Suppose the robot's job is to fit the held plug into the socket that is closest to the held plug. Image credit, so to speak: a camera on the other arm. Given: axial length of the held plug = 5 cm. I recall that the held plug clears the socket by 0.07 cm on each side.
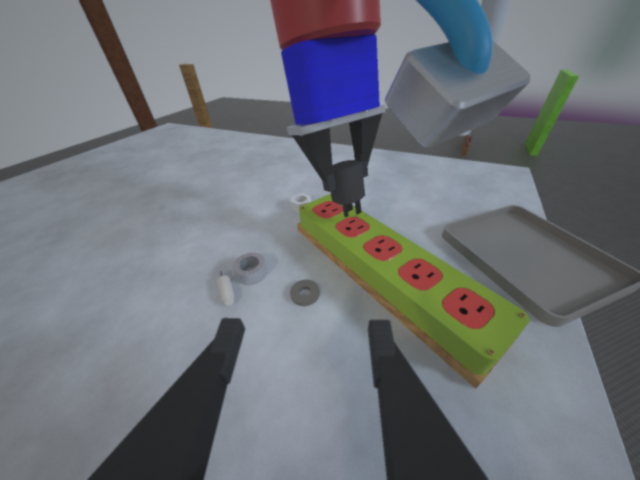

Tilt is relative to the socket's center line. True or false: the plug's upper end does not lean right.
true
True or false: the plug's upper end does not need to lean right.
false
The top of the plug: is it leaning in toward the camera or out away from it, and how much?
Out away from the camera, 9 degrees
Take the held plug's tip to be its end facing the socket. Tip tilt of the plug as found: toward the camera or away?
As found, the tip is tilted 9° toward the camera.
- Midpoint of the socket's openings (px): (352, 226)
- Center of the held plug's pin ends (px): (350, 214)
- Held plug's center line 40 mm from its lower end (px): (345, 175)
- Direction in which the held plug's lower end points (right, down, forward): [0.19, 0.85, 0.49]
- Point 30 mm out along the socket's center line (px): (353, 201)
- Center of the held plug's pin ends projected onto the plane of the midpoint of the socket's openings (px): (350, 224)
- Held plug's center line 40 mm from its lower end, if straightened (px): (352, 177)
